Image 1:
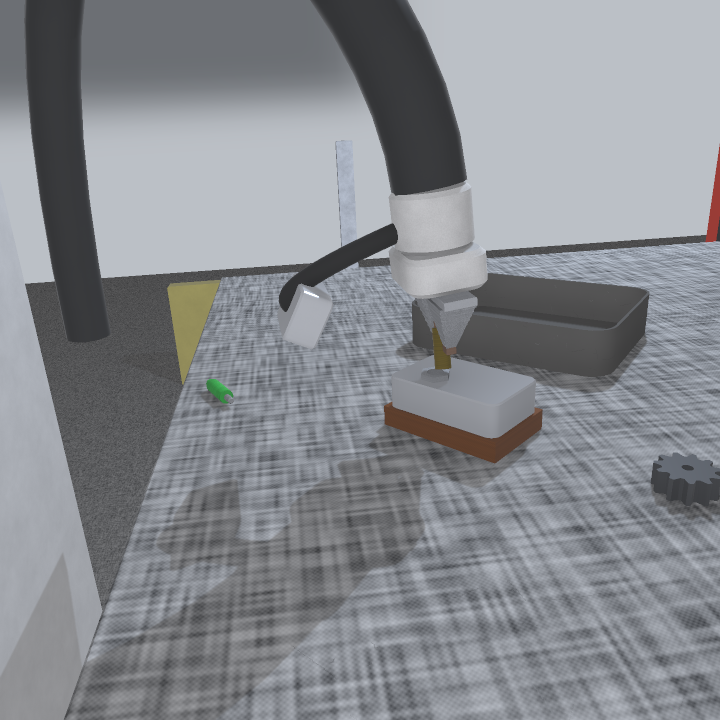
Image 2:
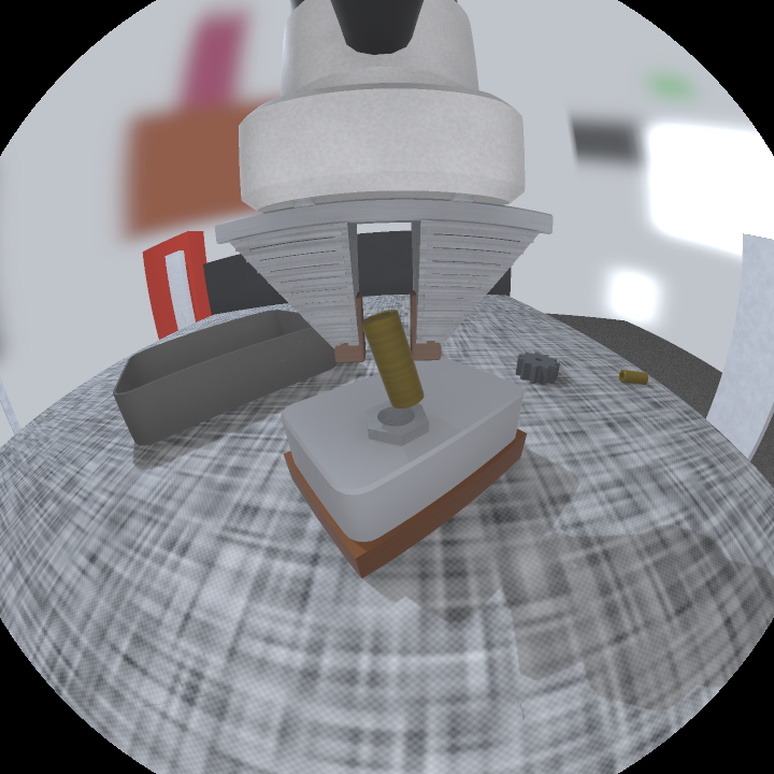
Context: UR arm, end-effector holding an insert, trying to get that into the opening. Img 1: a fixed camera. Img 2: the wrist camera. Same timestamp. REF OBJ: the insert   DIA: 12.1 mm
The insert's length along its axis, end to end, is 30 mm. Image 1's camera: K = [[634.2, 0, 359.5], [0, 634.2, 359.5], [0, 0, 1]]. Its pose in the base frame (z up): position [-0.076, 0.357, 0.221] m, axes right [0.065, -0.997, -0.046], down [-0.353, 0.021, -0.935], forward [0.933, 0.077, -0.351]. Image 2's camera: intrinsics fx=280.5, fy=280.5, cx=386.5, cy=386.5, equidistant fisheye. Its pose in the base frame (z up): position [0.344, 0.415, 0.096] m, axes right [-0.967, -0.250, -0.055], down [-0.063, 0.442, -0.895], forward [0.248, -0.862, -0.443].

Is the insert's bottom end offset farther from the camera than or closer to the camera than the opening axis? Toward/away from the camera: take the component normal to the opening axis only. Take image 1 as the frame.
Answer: Closer

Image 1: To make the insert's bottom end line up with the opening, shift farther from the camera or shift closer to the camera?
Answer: Farther

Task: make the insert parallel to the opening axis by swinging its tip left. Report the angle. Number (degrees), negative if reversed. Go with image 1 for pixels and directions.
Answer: 4

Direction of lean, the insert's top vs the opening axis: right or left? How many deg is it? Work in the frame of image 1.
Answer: 4° left

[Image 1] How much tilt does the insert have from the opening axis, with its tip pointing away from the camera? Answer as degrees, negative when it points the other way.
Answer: -15
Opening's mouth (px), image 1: (435, 371)
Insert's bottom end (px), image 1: (443, 368)
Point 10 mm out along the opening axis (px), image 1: (435, 359)
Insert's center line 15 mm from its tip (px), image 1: (441, 348)
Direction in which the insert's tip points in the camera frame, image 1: [0.09, 0.99, 0.10]
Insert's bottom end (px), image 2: (407, 398)
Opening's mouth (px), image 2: (396, 415)
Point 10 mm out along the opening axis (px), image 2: (394, 389)
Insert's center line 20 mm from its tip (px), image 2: (389, 346)
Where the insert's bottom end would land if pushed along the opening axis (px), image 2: (407, 407)
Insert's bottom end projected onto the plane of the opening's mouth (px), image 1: (443, 373)

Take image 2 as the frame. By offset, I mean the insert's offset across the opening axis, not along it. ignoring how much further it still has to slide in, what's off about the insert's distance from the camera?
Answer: it's too far

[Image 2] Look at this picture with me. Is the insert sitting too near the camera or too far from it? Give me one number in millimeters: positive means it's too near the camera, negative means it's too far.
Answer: -4.8 mm
